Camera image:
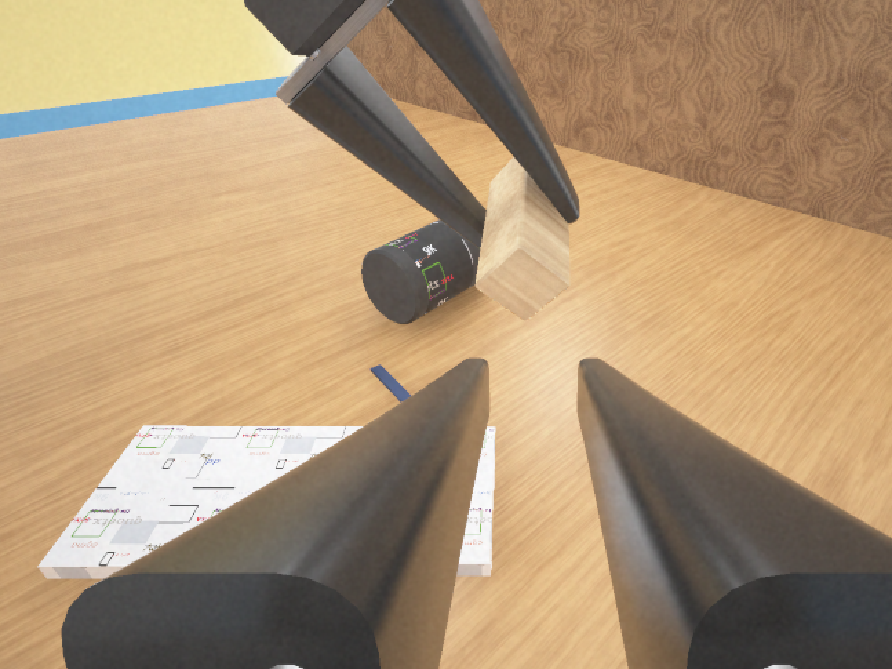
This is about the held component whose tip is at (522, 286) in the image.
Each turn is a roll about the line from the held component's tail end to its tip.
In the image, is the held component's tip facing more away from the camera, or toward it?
Toward
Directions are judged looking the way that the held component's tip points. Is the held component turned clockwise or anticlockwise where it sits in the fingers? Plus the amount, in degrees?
Clockwise, 11°
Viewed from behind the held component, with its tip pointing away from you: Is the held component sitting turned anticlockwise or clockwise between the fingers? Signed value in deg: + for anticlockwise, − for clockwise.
-11
